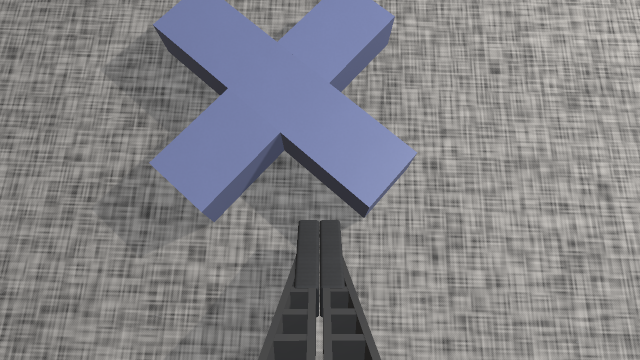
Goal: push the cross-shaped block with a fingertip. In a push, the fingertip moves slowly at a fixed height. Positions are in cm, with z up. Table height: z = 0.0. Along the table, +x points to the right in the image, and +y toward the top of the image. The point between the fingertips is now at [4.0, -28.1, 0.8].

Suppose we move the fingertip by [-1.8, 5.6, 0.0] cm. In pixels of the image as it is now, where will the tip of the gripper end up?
[275, 95]

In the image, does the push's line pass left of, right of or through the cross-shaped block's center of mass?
Through it

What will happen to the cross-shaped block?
It slides along with almost no turn.

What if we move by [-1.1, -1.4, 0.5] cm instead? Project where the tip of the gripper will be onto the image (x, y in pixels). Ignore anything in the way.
[286, 271]

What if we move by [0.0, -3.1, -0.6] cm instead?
[319, 321]
